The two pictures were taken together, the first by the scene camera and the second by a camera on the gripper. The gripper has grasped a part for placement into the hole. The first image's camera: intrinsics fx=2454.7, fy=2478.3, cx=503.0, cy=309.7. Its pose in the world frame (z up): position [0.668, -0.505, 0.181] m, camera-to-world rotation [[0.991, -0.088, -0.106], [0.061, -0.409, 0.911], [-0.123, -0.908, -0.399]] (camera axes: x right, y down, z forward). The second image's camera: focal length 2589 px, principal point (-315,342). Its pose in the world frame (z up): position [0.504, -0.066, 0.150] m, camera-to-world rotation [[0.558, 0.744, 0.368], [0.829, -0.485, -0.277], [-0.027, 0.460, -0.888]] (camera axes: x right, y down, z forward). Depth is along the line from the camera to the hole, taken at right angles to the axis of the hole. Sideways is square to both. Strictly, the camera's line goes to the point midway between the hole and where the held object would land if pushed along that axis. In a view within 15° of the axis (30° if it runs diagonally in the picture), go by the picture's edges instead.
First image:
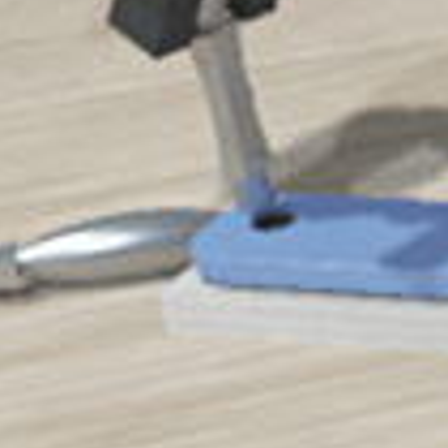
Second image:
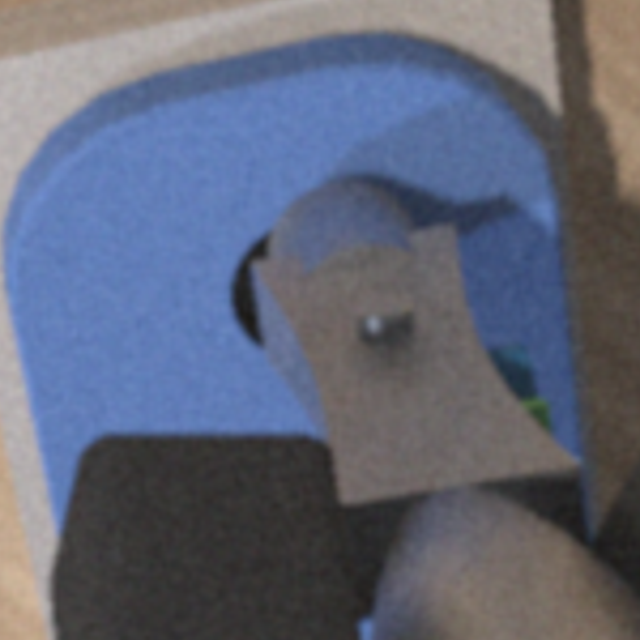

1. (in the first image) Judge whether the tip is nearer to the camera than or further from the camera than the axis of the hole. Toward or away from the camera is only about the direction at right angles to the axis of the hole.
Further
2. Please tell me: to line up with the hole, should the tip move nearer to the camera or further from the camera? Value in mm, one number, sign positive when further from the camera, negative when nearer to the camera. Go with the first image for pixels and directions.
-3.5
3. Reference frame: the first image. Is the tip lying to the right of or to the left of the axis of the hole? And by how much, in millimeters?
2.4 mm left
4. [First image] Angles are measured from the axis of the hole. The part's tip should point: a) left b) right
a
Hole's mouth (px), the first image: (273,222)
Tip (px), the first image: (257,203)
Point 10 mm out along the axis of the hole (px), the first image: (265,172)
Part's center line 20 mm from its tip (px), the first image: (231,105)
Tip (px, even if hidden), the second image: (340,246)
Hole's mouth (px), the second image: (310,289)
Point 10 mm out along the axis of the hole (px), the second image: (344,370)
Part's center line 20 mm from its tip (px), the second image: (401,396)
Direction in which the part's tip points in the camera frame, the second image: [0.08, -0.40, 0.91]
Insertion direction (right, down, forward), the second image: [0.03, -0.46, 0.89]
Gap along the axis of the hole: 3.0 mm
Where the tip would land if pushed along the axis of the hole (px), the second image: (330,223)
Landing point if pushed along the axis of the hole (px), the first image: (260,218)
